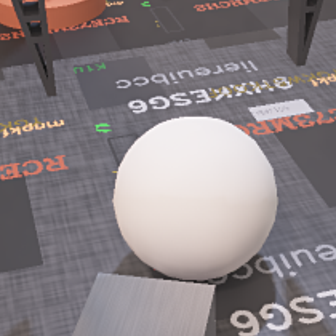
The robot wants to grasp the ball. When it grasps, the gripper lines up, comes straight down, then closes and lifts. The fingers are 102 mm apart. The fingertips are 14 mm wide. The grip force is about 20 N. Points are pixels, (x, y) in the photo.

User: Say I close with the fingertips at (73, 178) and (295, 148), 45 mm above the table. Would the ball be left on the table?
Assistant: No.
